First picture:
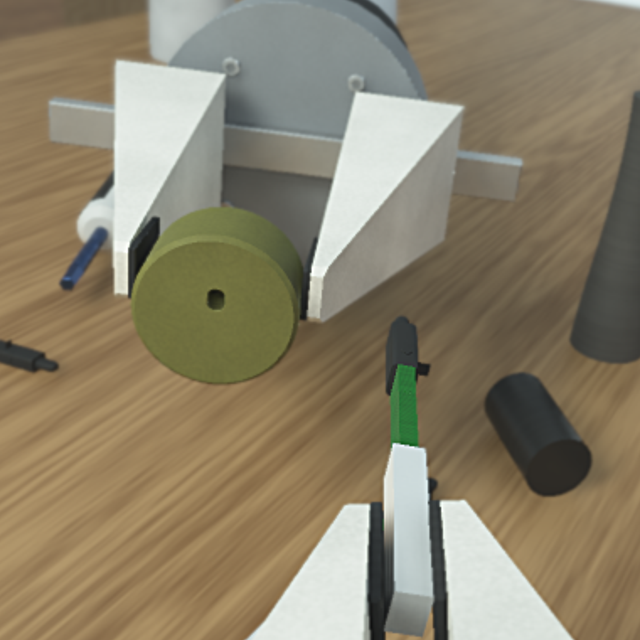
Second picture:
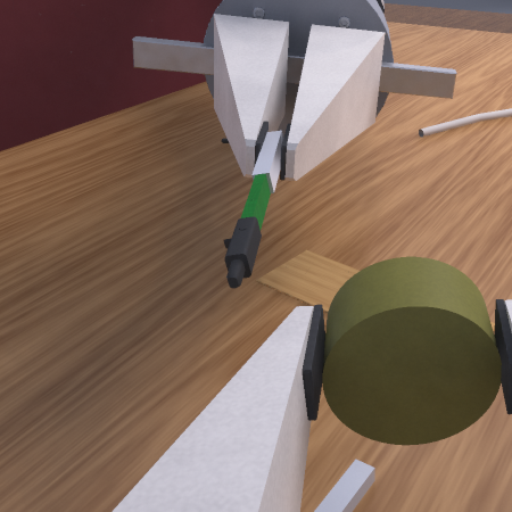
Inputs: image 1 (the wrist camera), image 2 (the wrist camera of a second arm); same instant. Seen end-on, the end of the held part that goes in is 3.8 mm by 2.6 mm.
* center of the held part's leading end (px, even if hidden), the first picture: [400, 322]
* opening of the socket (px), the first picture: [216, 300]
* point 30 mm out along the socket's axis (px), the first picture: [186, 379]
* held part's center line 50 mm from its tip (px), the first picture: [405, 486]
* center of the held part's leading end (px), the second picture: [233, 282]
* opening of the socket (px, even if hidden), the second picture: [406, 309]
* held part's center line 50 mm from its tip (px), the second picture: [265, 175]
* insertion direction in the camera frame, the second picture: [0.07, 0.43, -0.90]
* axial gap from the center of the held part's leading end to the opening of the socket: 8.0 mm
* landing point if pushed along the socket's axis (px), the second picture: [225, 307]
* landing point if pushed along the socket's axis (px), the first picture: [400, 304]
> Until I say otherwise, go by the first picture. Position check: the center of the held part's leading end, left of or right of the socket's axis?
right
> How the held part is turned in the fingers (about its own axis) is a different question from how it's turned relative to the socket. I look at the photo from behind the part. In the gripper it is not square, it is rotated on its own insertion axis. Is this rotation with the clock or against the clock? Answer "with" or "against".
with
